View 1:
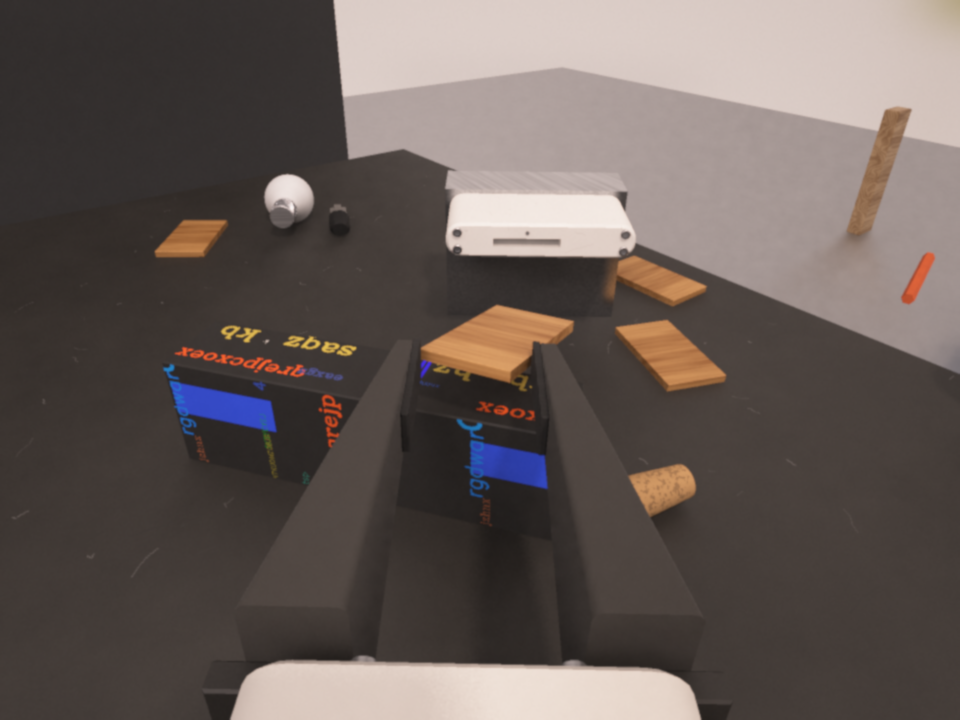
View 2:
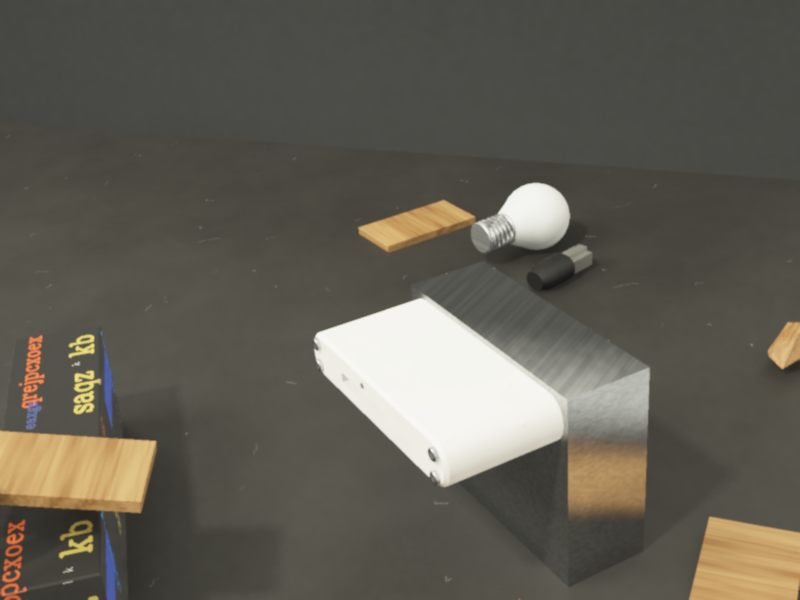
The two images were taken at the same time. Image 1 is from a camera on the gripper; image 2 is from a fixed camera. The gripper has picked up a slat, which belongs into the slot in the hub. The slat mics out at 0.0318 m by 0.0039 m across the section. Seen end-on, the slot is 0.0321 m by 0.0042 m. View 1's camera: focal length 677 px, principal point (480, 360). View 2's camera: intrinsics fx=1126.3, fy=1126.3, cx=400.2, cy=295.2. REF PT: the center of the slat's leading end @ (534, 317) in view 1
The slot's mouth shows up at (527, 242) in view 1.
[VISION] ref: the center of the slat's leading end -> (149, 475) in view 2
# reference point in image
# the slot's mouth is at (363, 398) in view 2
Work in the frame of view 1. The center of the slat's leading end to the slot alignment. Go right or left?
right
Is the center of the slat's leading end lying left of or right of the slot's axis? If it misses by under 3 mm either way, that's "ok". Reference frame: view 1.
ok
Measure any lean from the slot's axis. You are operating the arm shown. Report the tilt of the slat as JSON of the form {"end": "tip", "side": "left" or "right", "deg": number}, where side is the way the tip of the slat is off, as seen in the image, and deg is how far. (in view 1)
{"end": "tip", "side": "right", "deg": 24}
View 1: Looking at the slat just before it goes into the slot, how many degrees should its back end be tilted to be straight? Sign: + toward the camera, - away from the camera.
-16°
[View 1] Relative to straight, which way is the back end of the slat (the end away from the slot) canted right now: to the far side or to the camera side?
Camera side
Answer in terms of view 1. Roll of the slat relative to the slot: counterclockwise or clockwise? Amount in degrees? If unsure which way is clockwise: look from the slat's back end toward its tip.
1° clockwise
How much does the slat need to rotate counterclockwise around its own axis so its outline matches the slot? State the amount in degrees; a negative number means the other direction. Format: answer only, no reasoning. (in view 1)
1
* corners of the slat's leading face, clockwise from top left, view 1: (496, 305), (573, 321), (572, 331), (496, 314)
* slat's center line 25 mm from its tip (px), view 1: (507, 335)
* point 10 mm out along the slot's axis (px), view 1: (528, 251)
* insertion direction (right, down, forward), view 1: [0.01, -0.54, 0.84]
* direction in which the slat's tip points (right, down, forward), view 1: [0.44, -0.31, 0.84]
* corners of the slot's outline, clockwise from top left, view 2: (341, 371), (386, 415), (387, 426), (342, 382)
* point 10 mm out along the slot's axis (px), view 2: (336, 408)
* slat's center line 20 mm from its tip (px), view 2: (81, 471)
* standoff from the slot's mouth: 73 mm
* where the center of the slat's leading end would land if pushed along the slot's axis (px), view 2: (362, 397)
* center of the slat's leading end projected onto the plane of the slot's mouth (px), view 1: (524, 243)
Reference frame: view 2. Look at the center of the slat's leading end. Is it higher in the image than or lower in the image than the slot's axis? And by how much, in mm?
0 mm
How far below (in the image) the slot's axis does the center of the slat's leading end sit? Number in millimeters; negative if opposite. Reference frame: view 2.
0
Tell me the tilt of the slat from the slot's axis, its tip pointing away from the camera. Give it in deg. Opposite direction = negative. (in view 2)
-16
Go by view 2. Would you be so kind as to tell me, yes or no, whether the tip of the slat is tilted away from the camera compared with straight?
No
